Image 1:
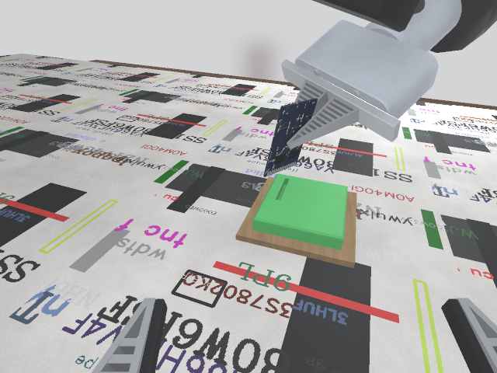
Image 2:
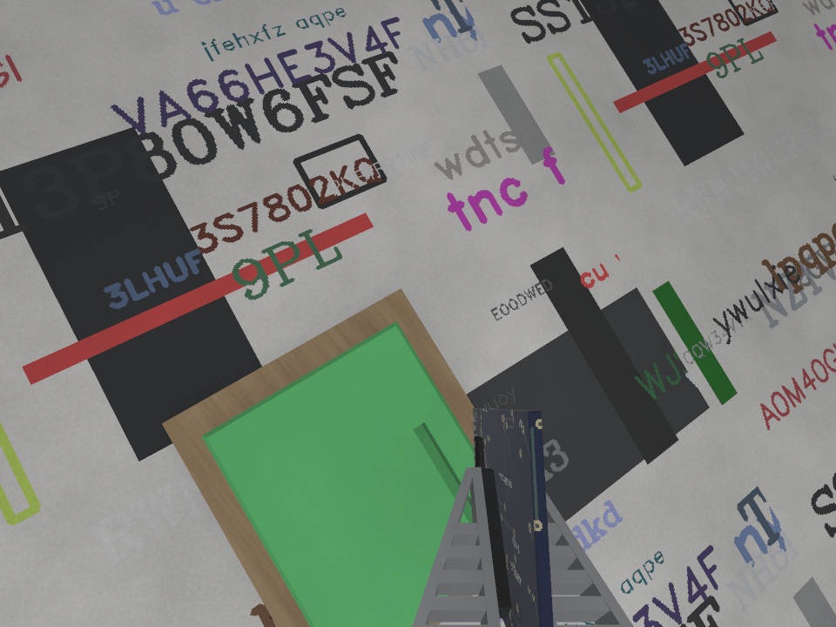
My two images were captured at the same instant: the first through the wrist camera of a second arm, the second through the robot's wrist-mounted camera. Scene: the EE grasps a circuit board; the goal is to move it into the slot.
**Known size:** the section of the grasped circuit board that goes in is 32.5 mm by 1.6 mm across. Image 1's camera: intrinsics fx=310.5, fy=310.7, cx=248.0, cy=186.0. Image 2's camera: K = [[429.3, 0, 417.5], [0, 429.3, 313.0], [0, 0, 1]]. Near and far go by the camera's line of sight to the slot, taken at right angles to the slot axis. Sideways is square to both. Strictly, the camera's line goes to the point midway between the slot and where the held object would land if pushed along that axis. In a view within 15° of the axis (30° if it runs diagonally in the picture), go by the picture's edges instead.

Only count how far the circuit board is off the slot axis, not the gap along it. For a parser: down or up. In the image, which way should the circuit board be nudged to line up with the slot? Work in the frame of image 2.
down

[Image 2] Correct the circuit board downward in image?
Yes

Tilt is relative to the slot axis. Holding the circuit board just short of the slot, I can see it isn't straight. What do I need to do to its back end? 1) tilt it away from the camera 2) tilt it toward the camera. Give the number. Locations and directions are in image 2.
1

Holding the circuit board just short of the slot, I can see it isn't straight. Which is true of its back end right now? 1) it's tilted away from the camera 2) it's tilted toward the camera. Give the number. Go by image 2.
2

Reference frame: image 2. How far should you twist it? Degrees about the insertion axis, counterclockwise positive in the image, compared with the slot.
+32

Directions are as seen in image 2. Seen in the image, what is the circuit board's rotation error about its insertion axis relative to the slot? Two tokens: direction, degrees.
clockwise 32

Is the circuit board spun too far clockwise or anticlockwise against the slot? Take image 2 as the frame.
clockwise
